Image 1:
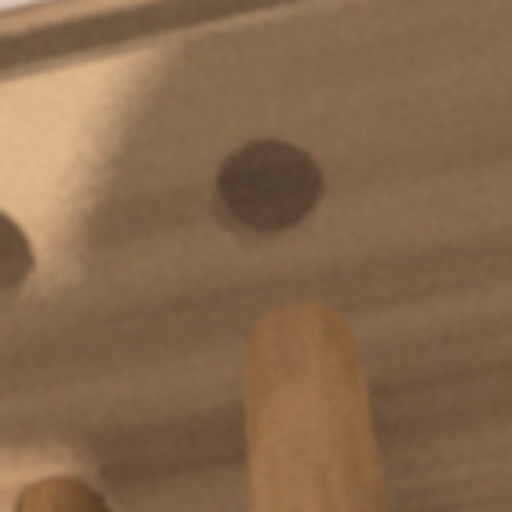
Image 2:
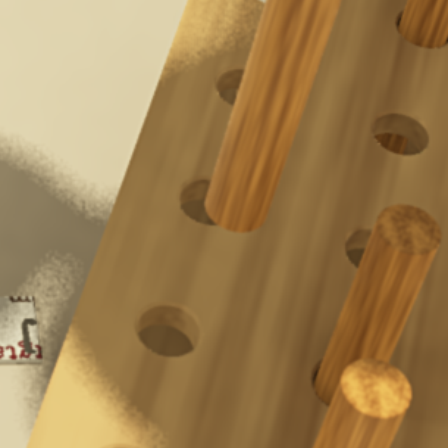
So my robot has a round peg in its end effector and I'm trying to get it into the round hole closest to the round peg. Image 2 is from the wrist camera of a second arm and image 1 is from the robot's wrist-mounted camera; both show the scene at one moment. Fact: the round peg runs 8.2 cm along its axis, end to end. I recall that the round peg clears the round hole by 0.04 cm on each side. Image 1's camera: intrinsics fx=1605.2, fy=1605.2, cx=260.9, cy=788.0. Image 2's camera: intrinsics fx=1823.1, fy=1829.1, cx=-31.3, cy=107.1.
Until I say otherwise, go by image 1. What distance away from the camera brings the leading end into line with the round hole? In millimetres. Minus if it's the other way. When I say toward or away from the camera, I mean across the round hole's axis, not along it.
-4.9
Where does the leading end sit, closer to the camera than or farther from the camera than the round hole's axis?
farther
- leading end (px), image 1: (302, 357)
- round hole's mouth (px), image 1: (270, 196)
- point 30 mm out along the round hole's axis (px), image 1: (272, 291)
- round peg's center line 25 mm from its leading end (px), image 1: (315, 480)
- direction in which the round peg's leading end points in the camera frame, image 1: [-0.02, -0.60, 0.80]
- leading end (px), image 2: (235, 208)
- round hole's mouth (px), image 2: (169, 328)
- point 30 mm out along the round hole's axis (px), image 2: (198, 220)
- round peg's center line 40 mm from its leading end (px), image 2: (293, 32)
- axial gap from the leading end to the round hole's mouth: 33.5 mm
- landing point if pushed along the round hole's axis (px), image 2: (199, 330)
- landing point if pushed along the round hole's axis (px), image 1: (295, 242)
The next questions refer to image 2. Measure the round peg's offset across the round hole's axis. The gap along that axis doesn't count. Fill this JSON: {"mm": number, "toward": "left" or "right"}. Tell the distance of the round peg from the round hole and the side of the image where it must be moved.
{"mm": 5.3, "toward": "left"}
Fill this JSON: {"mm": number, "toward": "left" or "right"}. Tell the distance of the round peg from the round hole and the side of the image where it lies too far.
{"mm": 5.3, "toward": "right"}
